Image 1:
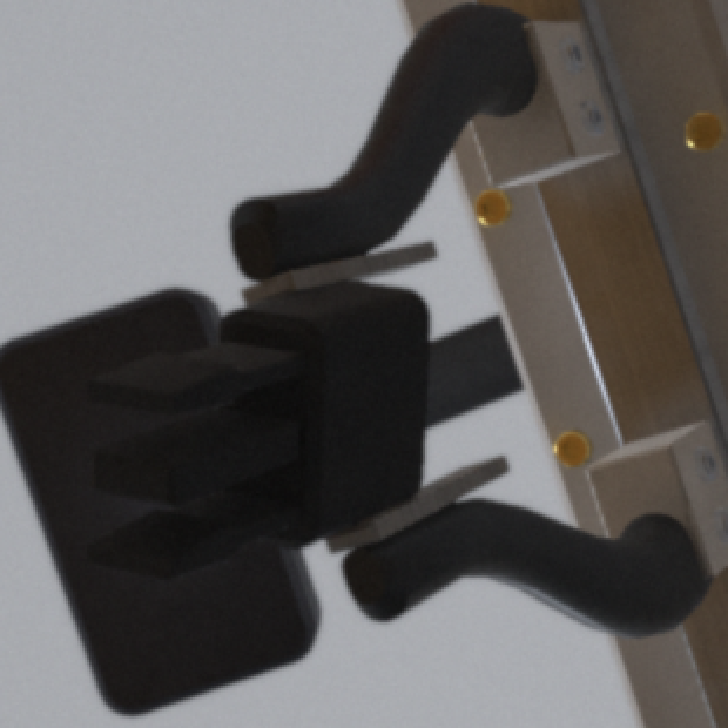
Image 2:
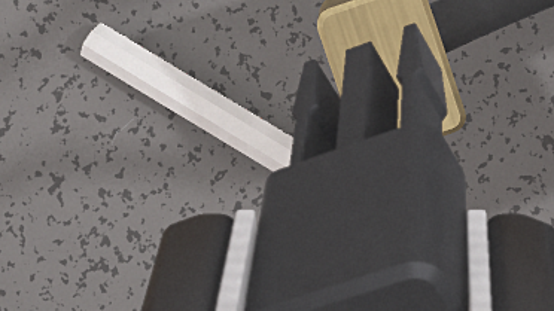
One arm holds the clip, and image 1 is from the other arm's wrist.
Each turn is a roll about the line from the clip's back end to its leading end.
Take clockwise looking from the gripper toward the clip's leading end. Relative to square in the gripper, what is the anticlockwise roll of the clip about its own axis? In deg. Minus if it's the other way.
+24.0
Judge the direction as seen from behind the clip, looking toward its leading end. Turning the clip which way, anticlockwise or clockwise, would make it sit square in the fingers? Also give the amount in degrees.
clockwise, 24.0 degrees
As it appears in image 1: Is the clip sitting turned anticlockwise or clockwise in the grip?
clockwise
